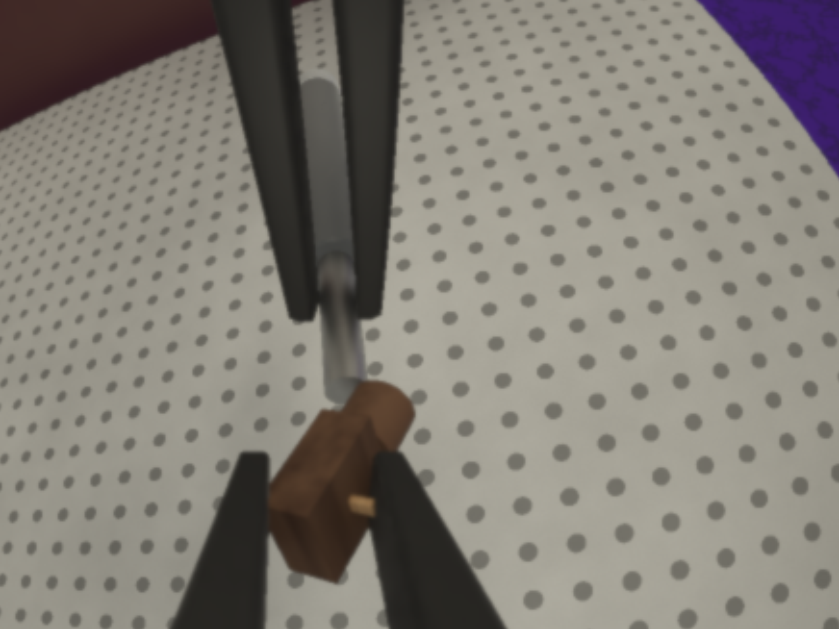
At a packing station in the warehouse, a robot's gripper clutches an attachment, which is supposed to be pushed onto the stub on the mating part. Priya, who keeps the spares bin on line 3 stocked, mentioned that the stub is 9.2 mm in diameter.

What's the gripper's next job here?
Swing the attachment's rear end 28 degrees right and 8 degrees farther from the camera, pivoting on its leading end. Move the attachment 7.3 mm left. Then push it straight on.

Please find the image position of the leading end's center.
(384, 404)

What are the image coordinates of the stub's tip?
(346, 391)

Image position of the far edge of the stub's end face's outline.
(348, 404)

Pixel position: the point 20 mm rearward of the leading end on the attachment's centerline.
(339, 478)

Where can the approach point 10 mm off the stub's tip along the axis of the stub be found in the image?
(349, 431)

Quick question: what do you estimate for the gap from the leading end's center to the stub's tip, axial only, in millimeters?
4.7

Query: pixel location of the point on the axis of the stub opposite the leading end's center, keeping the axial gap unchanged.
(348, 409)

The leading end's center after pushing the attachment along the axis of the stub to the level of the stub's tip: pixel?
(382, 386)
